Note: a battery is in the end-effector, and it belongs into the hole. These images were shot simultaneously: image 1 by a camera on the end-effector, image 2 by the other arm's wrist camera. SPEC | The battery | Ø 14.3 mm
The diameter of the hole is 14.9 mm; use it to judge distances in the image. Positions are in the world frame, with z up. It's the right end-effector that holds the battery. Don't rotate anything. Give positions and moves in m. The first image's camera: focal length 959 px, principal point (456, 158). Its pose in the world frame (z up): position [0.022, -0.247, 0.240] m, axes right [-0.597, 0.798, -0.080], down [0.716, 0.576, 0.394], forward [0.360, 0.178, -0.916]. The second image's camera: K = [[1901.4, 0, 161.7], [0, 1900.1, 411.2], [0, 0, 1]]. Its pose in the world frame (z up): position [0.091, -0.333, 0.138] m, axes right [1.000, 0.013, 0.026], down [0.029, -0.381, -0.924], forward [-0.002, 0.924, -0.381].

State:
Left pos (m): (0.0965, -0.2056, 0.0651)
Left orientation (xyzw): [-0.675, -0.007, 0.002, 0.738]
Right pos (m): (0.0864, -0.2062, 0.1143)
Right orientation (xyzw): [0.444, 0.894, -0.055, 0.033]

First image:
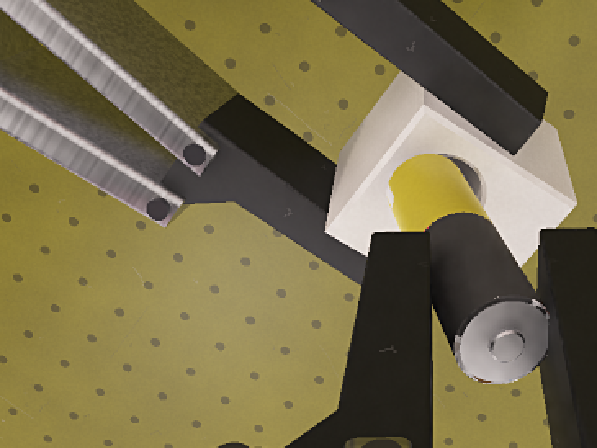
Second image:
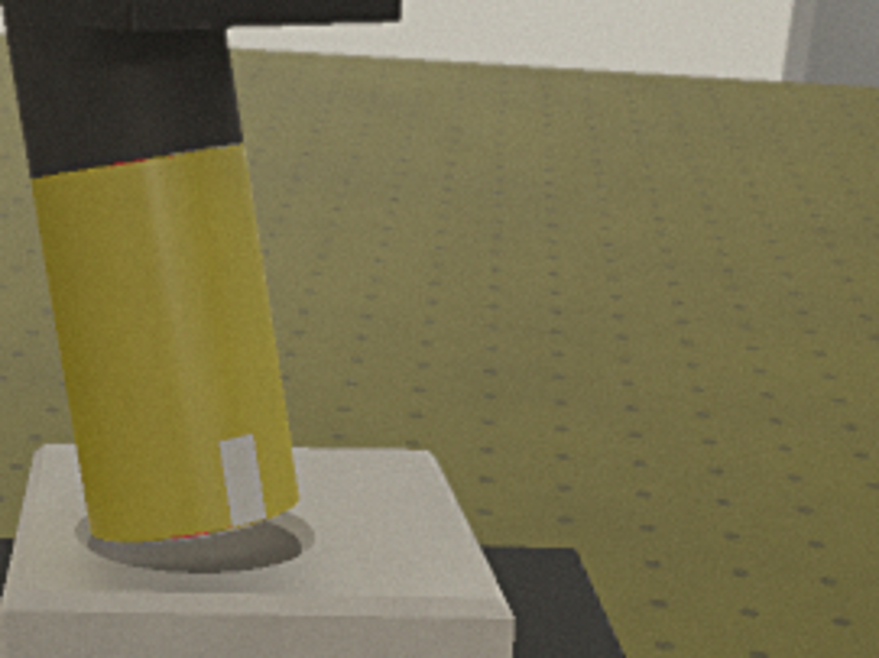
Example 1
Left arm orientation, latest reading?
[-0.675, -0.007, 0.002, 0.738]
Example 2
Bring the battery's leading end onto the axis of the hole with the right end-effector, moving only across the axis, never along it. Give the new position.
(0.0864, -0.2024, 0.1138)
